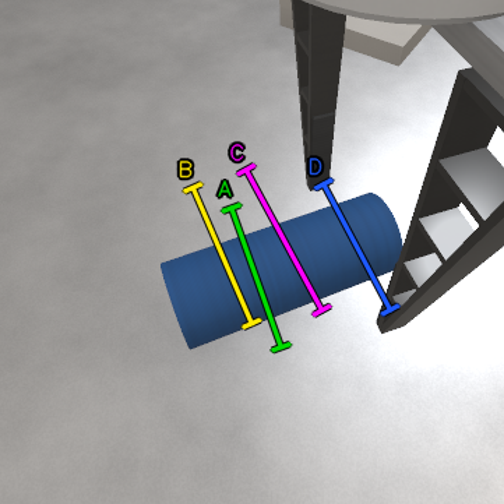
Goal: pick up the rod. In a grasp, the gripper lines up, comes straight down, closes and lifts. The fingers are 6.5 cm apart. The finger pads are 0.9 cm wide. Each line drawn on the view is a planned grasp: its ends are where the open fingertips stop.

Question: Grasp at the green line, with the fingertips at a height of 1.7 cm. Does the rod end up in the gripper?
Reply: Yes
